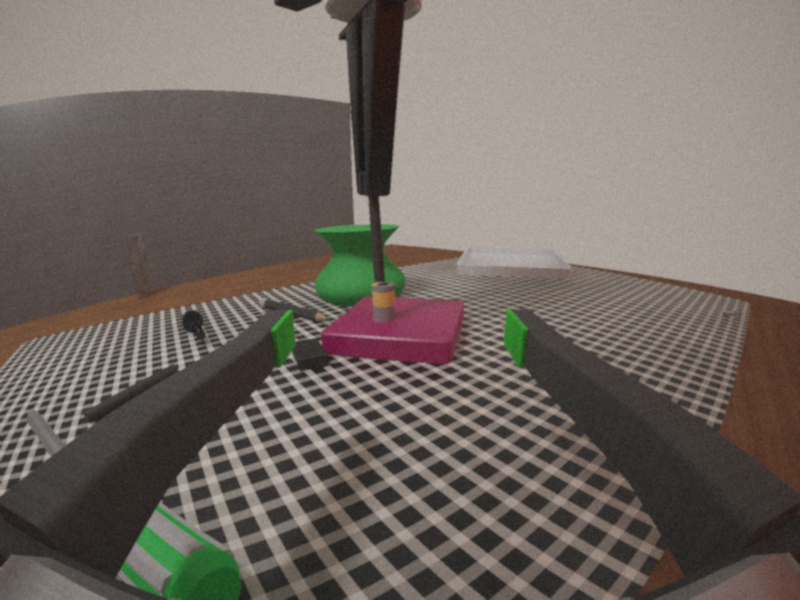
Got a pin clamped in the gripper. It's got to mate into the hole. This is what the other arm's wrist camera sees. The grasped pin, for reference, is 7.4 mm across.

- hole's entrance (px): [382, 284]
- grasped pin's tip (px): [379, 281]
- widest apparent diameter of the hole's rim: 11 px
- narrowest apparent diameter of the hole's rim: 3 px
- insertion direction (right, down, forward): [0.03, 0.96, 0.27]
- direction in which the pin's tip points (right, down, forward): [0.07, 0.98, 0.18]
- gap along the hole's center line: 2 mm
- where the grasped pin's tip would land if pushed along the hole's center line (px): [380, 285]
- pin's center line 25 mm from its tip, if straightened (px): [378, 244]
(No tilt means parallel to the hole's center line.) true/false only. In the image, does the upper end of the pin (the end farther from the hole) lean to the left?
true
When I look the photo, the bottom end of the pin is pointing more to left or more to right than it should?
right
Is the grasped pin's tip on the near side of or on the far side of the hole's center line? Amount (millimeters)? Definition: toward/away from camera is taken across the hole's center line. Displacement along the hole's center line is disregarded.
Hard to tell from this view: probably between 9 mm to the near side and 3 mm to the far side. A closer look or another angle would help.
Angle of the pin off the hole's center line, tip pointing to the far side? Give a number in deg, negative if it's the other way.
-6
